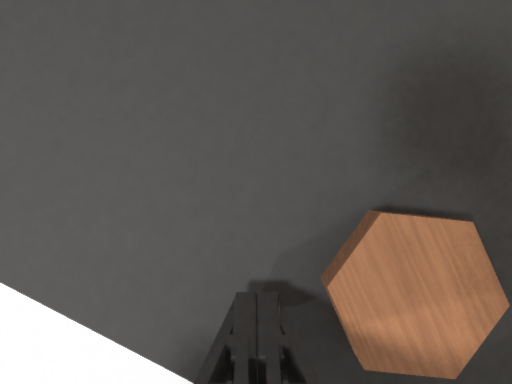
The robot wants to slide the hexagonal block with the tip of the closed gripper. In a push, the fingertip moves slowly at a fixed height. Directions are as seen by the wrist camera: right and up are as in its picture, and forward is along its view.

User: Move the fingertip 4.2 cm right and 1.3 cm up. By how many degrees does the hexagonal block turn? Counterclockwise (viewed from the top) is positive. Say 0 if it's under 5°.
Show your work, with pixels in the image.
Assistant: The push goes from (257, 307) to (381, 270).
In the image, it goes mostly right.
The center of mass is at (410, 290).
The push's line passes above the center of mass.
Pushing right, above the center of mass, turns it clockwise.
Answer: -21
